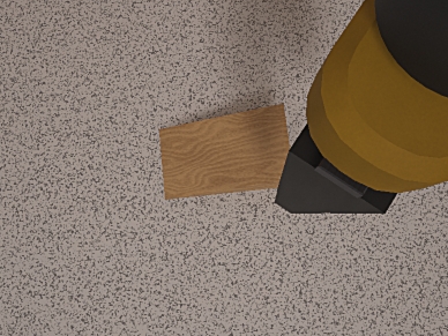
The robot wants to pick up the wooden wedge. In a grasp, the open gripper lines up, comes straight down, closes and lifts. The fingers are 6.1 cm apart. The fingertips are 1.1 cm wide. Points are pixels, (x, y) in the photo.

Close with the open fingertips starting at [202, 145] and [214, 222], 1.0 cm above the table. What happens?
A finger hits the wooden wedge on the way in.
